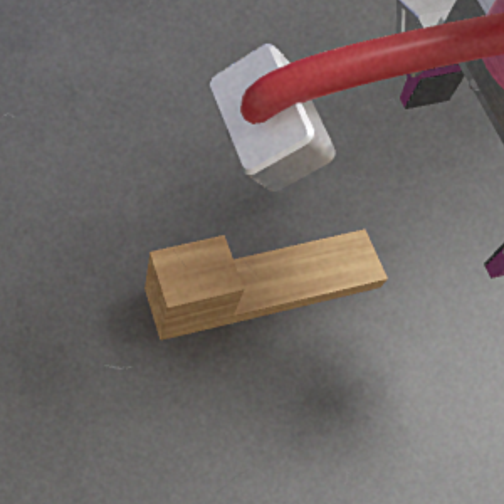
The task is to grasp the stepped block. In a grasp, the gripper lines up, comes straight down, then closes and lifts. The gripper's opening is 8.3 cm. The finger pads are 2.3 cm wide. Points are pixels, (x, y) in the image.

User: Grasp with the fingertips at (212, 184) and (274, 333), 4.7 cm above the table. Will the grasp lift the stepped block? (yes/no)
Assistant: no
